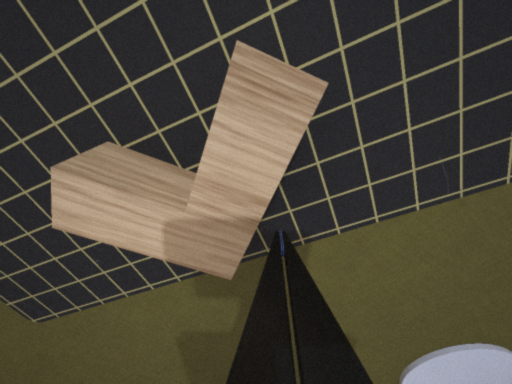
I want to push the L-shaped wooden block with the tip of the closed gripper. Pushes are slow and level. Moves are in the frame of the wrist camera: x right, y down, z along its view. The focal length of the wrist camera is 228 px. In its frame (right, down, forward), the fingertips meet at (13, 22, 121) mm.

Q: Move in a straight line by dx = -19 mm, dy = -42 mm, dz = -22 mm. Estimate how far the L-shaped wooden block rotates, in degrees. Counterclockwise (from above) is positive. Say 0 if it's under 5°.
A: 24

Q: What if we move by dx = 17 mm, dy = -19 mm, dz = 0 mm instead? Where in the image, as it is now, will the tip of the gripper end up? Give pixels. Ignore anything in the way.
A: (312, 198)

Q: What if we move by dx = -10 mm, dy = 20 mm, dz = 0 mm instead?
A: (261, 271)

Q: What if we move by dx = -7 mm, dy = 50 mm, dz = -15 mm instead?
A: (268, 346)
